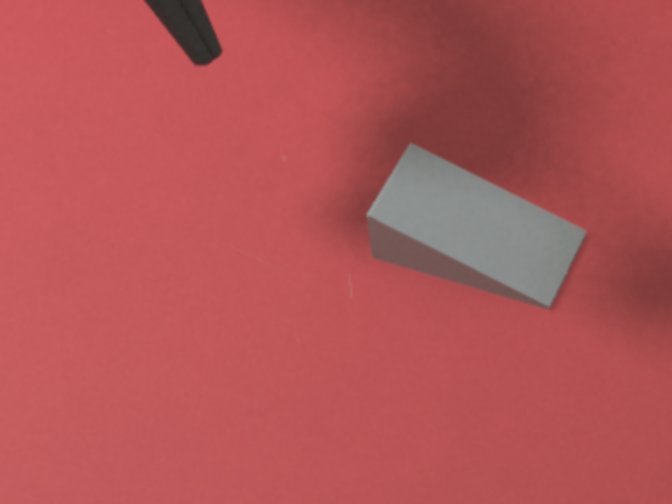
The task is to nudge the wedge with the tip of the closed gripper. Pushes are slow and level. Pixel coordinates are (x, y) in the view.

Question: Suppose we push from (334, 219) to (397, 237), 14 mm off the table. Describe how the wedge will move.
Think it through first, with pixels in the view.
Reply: In the view, it goes mostly right.
The center of mass is at (453, 224).
The push's line passes below the center of mass.
Pushing right, below the center of mass, turns it counterclockwise.
Answer: It slides, and turns counterclockwise by about 10° (seen from above).
